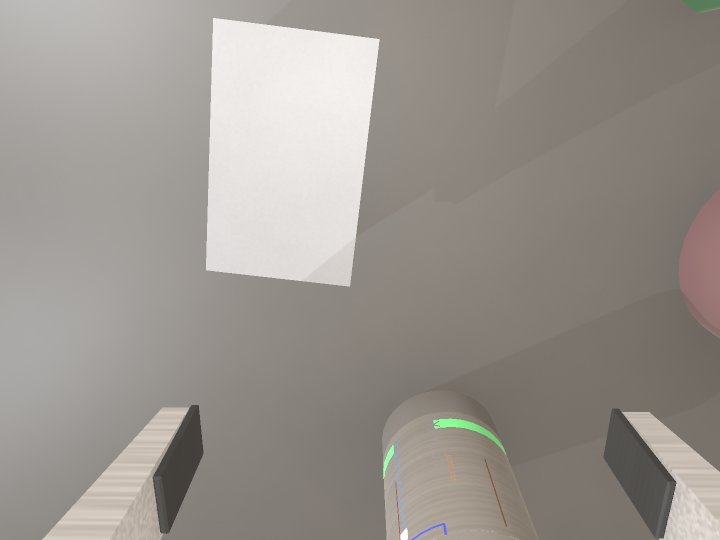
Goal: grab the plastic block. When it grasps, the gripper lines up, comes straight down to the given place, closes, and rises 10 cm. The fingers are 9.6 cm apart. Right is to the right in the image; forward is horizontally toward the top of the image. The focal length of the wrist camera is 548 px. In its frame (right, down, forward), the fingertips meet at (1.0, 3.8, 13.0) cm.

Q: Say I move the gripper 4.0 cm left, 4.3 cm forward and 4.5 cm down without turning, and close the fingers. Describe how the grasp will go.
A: It's held firmly, and lifts cleanly.

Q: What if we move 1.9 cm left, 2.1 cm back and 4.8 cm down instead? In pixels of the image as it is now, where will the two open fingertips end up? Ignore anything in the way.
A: (190, 396) and (479, 399)

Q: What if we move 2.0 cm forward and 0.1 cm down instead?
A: (194, 352) and (618, 355)

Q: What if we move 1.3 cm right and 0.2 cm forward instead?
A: (256, 422) and (664, 425)

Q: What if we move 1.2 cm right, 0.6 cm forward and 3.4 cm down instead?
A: (274, 341) and (603, 344)

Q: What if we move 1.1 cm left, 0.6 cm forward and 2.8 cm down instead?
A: (189, 351) and (528, 354)

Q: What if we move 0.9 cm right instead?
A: (241, 429) and (646, 432)

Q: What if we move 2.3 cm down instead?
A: (224, 379) and (572, 382)

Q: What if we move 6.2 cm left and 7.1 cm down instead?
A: (85, 311) and (351, 313)
